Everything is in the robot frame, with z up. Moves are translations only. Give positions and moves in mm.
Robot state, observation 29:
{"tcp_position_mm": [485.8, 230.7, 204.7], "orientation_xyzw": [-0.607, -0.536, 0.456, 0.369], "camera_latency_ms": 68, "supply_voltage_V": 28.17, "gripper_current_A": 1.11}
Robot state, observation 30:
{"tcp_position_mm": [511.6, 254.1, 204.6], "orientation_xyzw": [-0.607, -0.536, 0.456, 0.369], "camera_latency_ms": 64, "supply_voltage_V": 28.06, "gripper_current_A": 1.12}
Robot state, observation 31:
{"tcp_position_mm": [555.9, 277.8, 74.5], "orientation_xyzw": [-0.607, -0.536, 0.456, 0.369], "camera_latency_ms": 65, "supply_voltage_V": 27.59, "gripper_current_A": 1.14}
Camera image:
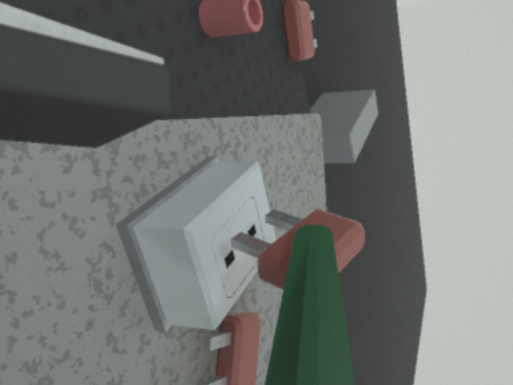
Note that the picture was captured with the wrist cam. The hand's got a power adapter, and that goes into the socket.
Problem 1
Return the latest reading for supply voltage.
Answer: 27.59 V
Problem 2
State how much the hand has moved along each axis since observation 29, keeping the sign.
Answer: [70.1, 47.1, -130.2]
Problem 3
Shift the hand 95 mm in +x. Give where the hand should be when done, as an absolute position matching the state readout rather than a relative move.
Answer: [650.9, 277.8, 74.5]
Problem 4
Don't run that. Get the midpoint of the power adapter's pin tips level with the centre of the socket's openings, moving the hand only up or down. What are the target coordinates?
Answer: [555.9, 277.8, 62.1]
